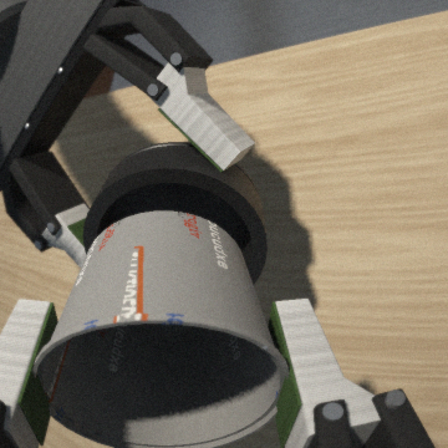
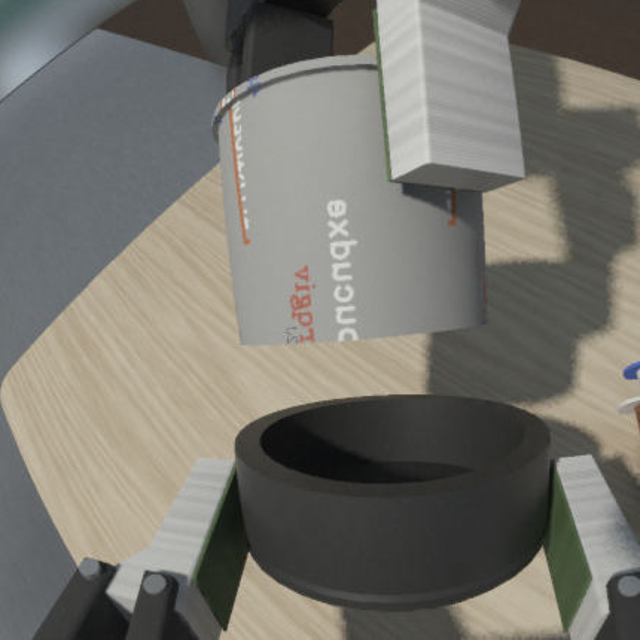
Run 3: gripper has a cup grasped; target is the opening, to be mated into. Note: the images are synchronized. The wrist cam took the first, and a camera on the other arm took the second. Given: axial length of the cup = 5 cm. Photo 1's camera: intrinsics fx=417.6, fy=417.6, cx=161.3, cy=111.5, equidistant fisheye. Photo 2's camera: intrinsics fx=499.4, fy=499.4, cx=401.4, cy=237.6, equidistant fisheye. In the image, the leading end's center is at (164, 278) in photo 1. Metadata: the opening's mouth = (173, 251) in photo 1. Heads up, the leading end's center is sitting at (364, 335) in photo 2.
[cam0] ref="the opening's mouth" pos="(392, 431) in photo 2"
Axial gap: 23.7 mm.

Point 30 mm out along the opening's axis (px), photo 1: (162, 304)
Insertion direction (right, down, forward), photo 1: [0.14, -0.31, 0.94]
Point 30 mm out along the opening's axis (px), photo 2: (387, 306)
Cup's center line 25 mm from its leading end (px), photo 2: (355, 225)
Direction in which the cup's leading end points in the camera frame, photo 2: [0.09, 0.98, -0.16]
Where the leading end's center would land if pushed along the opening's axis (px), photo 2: (368, 436)
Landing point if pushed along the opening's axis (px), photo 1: (173, 238)

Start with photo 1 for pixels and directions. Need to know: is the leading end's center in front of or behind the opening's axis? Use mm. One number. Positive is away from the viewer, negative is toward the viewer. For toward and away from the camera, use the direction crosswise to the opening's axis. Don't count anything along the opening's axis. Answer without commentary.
-6

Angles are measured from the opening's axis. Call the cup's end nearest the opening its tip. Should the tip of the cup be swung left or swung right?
It should be swung right.

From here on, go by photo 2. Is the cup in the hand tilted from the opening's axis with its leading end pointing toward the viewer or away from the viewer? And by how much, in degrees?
6° toward

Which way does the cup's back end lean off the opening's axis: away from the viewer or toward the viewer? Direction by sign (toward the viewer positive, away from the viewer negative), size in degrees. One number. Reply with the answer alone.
-6
